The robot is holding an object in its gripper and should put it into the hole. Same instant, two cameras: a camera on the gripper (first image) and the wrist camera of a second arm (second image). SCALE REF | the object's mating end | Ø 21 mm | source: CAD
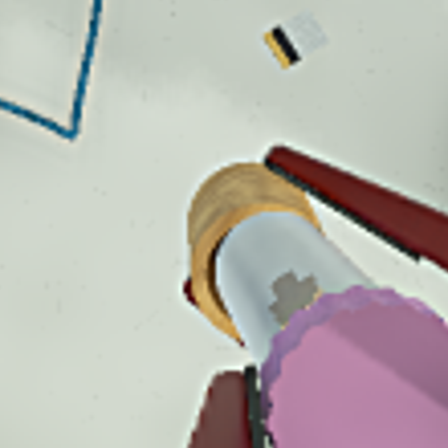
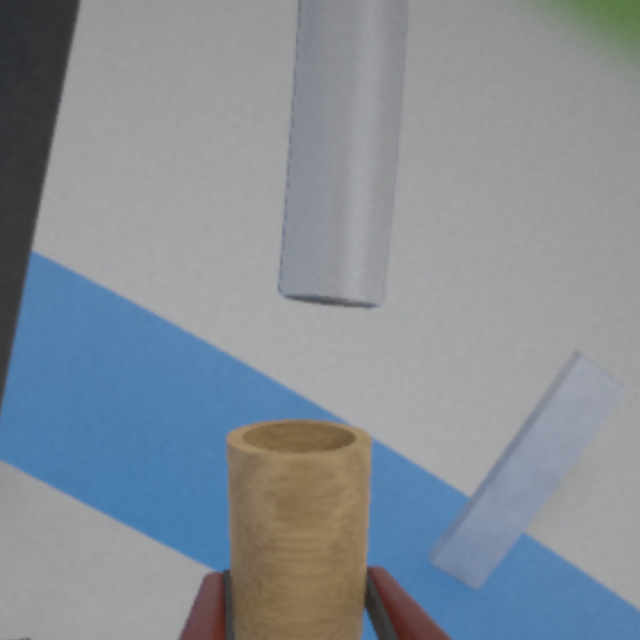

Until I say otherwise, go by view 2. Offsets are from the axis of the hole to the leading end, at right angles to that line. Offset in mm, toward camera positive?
-5.3 mm

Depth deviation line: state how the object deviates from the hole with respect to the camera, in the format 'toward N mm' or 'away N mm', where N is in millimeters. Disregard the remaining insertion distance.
away 5.3 mm

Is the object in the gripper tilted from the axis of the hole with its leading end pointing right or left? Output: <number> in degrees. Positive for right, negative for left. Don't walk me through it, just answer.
-5

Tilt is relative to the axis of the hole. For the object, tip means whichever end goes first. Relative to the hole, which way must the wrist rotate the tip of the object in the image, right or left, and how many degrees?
Right, 5 degrees

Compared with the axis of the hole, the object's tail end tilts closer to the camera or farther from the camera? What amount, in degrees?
1 degree closer
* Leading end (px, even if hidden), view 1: (273, 268)
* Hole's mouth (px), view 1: (263, 274)
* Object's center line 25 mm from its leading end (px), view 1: (296, 299)
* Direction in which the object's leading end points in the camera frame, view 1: [-0.16, -0.24, 0.96]
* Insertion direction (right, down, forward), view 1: [-0.10, -0.30, 0.95]
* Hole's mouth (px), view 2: (299, 436)
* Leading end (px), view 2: (330, 300)
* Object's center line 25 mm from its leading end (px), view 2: (341, 175)
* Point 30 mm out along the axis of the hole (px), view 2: (298, 284)
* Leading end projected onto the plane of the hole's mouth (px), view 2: (330, 430)
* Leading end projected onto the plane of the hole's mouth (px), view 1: (263, 233)
